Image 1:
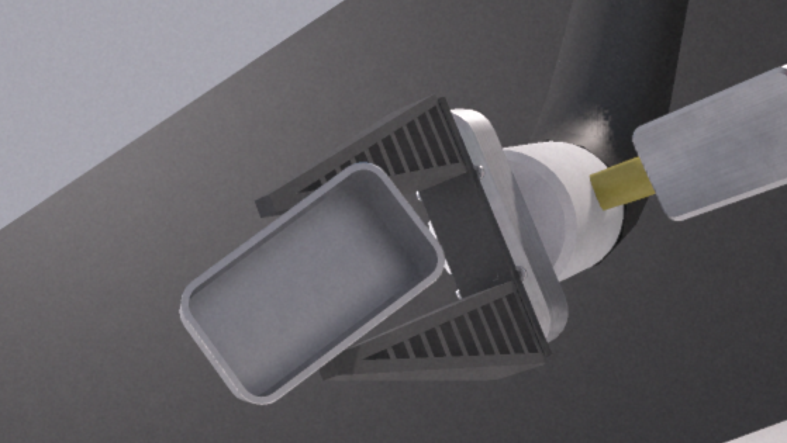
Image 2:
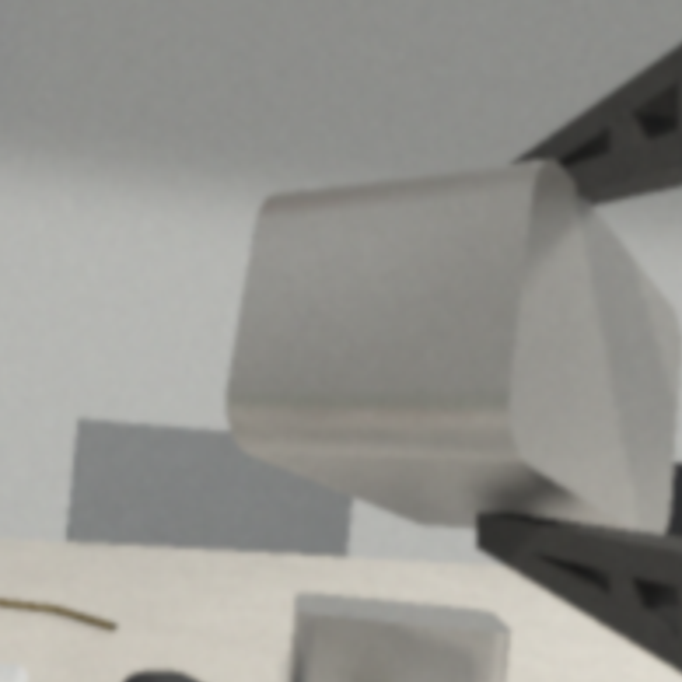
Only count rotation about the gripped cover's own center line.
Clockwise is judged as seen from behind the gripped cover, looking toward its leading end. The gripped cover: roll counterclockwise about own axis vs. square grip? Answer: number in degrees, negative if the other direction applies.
-16.0
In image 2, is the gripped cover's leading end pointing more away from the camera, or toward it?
Away
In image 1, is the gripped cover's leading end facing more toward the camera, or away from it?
Toward
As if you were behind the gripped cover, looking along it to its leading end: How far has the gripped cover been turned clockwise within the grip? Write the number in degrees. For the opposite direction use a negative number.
16.0
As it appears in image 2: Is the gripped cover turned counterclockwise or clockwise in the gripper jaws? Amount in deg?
Clockwise, 16.0°
